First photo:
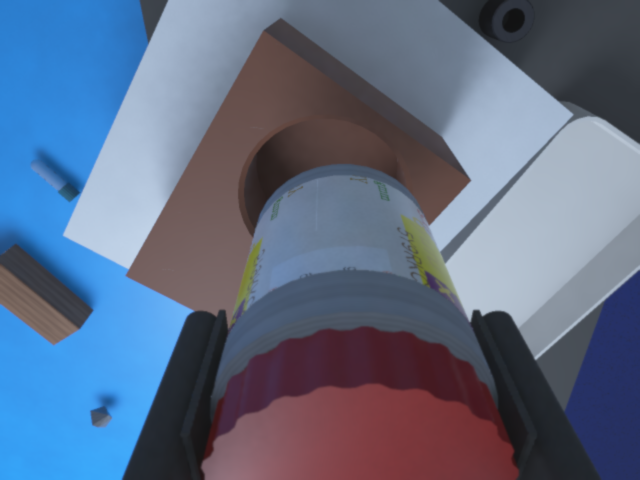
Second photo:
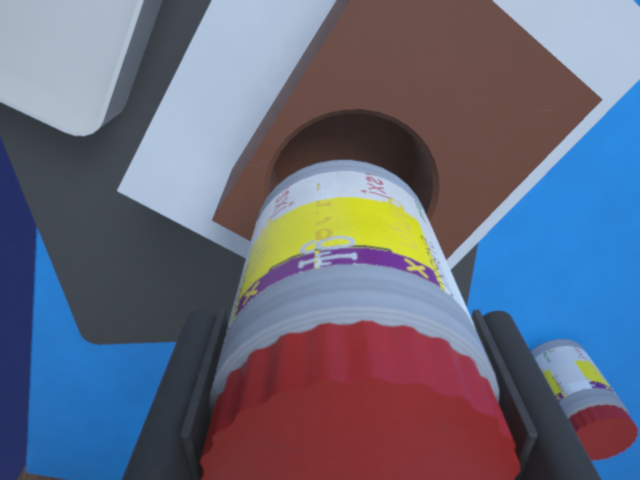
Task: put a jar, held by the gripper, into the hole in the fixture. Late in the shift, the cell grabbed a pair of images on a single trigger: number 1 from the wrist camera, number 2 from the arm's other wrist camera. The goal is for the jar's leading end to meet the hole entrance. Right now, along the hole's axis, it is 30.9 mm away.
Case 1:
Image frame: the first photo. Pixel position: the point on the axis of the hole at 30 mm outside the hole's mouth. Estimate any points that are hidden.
(323, 240)
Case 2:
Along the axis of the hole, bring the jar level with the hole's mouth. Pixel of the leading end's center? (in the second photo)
(336, 197)
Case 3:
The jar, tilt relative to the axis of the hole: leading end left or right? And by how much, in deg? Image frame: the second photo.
right, 1 degree
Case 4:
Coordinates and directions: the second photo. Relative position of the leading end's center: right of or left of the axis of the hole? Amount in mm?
left, 5.9 mm
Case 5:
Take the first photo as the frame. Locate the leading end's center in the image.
(340, 241)
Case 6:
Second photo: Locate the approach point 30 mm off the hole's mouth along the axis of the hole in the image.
(358, 236)
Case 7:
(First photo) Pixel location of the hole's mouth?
(325, 201)
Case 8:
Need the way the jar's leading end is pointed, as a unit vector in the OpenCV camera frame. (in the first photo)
[0.00, -0.50, 0.86]
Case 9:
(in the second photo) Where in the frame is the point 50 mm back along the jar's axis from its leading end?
(348, 347)
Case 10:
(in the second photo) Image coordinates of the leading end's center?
(341, 238)
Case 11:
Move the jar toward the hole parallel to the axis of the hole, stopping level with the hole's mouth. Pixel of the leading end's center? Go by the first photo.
(340, 201)
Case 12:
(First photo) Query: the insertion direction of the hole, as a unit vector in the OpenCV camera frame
[0.03, -0.50, 0.87]
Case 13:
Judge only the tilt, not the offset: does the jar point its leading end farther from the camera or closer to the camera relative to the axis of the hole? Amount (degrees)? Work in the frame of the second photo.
farther, 1 degree
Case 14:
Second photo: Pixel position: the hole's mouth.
(351, 197)
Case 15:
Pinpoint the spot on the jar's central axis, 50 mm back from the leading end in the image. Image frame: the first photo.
(348, 351)
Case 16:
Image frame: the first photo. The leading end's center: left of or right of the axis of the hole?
right
